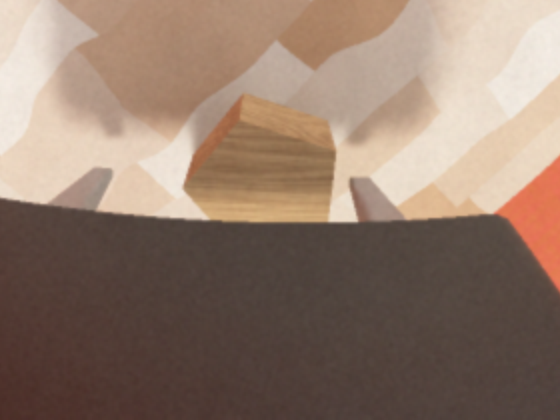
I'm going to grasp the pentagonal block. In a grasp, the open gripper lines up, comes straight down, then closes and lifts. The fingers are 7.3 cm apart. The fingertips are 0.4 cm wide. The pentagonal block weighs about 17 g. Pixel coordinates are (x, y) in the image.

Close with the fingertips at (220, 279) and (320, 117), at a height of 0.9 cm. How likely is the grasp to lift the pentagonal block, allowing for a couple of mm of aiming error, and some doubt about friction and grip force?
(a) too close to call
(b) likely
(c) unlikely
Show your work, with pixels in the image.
Way in: clear.
The fingers overlap it by 1.1 cm from their tips.
Width at the pads: 3.8 cm
Once gripped, the pads press on it about 20° from head-on.
Weight: about 17 g
Center of mass: (265, 174), 0.6 cm horizontally from the middle of where it's gripped
The pads can hold that.
Answer: b
